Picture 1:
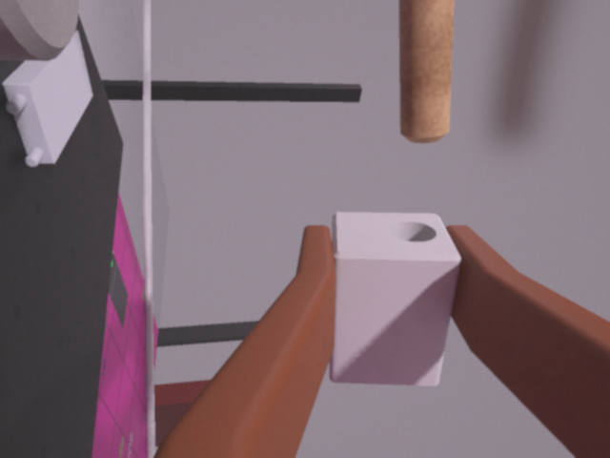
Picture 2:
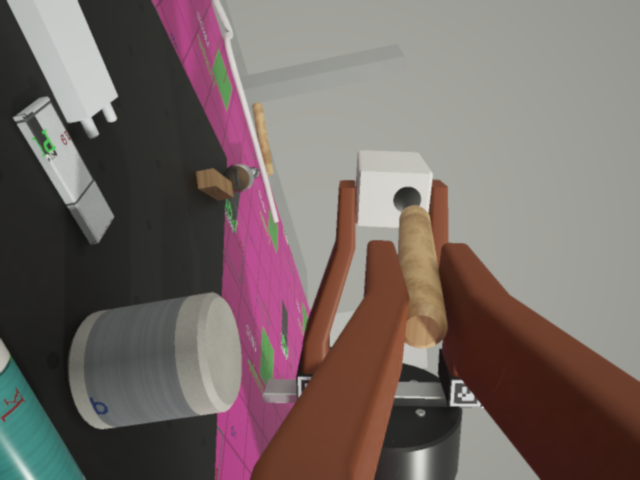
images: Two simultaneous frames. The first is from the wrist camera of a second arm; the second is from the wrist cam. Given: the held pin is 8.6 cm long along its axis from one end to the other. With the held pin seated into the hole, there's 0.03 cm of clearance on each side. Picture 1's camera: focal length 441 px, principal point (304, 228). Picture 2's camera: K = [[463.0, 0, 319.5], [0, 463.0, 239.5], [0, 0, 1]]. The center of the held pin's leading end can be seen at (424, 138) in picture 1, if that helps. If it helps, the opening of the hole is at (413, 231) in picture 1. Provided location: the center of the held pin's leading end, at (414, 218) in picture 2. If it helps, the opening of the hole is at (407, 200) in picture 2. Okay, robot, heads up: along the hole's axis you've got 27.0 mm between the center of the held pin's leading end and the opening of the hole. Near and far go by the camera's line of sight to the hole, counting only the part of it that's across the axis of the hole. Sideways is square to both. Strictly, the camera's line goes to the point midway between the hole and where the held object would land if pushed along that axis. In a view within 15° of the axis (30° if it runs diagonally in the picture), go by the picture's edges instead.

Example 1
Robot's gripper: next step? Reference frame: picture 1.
Swing the held pin's back end 6° right, pivoting on its leading end. Then slide it straight in.

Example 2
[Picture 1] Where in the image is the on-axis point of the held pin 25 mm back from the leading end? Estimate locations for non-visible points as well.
(425, 34)

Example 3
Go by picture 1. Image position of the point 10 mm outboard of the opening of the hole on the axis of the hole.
(417, 199)

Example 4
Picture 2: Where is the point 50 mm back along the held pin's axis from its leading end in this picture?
(417, 268)

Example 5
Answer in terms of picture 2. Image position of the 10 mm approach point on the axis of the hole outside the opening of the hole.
(409, 206)

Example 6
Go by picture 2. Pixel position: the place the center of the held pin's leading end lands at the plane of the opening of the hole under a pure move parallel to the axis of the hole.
(407, 200)

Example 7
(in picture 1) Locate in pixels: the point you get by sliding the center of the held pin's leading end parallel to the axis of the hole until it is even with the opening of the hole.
(413, 231)
